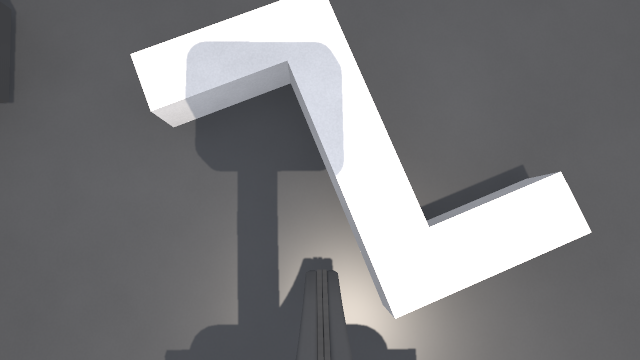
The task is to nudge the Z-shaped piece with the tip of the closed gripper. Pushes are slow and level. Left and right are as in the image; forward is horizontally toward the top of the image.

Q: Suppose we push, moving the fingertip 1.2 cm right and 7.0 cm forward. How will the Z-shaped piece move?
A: It slides along with almost no turn.
